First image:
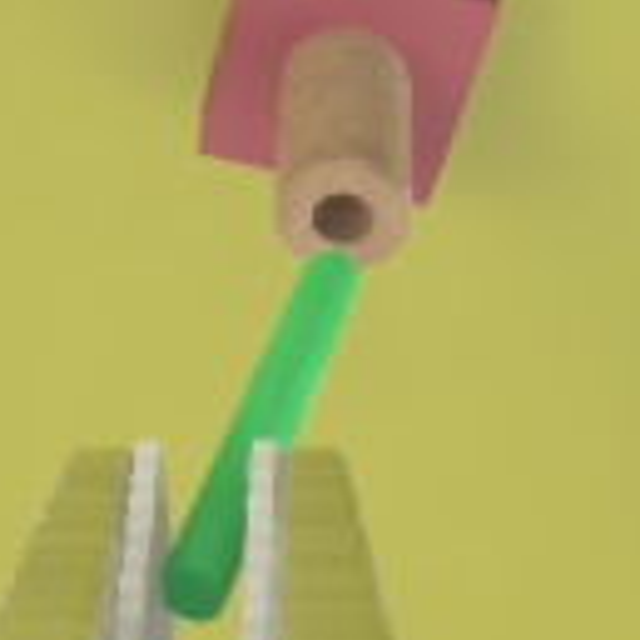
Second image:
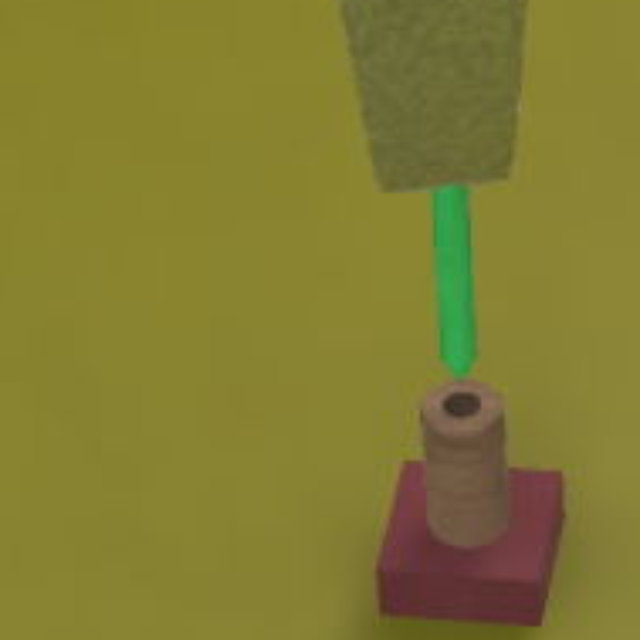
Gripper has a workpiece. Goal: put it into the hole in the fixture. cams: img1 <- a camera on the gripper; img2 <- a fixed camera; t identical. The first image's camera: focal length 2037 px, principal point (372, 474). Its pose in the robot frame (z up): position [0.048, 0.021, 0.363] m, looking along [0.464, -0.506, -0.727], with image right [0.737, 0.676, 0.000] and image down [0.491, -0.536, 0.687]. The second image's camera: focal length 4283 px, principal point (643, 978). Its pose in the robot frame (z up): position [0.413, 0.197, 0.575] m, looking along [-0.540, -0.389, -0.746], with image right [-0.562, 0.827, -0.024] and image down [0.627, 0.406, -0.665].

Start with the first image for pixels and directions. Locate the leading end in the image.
(340, 254)
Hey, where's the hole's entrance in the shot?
(342, 219)
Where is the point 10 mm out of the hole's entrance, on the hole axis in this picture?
(341, 304)
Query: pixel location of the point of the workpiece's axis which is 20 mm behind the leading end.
(263, 428)
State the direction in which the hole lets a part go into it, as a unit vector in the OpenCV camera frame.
[0.00, -0.69, 0.73]
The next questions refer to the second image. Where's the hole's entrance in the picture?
(461, 404)
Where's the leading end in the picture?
(459, 376)
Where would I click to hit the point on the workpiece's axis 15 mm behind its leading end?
(453, 260)
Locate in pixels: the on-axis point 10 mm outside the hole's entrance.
(457, 339)
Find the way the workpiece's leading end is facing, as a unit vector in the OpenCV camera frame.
[0.02, 0.83, 0.56]
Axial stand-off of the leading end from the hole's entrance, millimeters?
4.2 mm
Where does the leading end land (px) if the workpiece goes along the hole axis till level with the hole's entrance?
(461, 404)
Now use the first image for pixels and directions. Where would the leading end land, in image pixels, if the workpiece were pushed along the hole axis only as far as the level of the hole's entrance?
(341, 219)
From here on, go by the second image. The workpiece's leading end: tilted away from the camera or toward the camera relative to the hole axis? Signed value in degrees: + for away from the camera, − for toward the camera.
-14.0
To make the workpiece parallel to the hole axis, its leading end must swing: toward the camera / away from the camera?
Away
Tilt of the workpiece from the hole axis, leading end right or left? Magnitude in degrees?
1.1 degrees left
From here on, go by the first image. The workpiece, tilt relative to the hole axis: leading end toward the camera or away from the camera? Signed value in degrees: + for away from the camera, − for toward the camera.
1.8
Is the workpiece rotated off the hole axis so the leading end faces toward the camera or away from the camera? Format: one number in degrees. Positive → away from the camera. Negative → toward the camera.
1.8
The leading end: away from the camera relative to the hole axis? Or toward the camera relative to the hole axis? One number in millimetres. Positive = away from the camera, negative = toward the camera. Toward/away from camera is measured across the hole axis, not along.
0.0
